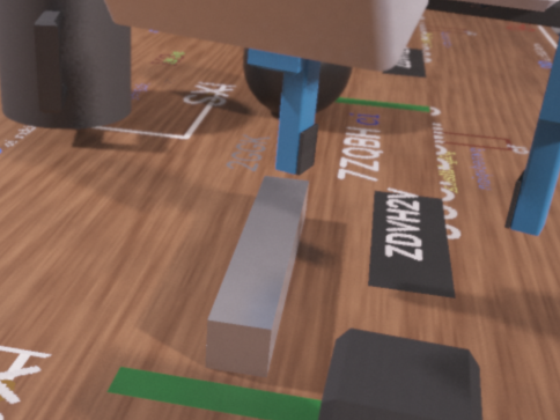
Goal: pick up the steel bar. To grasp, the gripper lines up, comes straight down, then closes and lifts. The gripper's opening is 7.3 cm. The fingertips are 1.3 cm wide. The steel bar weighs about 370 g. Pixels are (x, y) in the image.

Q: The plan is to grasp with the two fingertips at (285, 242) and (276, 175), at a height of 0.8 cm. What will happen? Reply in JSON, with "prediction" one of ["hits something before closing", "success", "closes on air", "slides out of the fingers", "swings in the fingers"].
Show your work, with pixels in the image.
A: Way in: a finger hits the steel bar at (299, 220).
Answer: {"prediction": "hits something before closing"}
